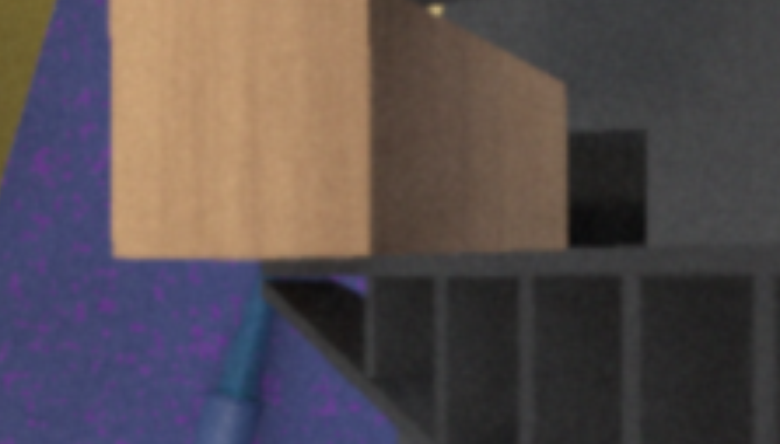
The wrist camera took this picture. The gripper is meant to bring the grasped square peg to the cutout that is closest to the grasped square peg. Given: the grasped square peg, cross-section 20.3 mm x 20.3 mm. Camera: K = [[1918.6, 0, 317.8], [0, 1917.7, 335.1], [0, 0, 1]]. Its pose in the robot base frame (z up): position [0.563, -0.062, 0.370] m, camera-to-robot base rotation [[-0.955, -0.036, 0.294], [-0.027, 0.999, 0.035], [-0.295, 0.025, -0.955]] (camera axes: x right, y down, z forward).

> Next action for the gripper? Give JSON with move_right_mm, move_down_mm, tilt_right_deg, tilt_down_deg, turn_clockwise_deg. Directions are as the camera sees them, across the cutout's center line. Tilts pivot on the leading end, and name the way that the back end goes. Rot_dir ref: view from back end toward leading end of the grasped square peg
{"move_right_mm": 0.0, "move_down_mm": 0.0, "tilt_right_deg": 0, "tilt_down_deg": 0, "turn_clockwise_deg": 0}

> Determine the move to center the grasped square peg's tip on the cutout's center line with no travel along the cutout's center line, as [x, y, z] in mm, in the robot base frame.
[0.0, 0.0, 0.0]

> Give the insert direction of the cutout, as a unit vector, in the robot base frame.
[0.00, 0.00, -1.00]

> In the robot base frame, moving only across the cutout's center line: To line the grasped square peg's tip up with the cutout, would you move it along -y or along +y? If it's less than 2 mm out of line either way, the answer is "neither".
neither

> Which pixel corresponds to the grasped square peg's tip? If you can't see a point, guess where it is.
x=479, y=175

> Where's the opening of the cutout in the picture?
x=576, y=200

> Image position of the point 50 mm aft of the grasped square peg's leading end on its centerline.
x=361, y=148

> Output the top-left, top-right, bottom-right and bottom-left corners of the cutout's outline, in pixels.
x=508, y=132, x=646, y=129, x=646, y=268, x=508, y=269

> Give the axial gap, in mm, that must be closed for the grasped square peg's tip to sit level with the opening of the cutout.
Hard to tell when looking along the axis: about 51 to 81 mm. A side view would settle it.

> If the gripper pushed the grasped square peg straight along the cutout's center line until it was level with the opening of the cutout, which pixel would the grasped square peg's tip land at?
x=577, y=200
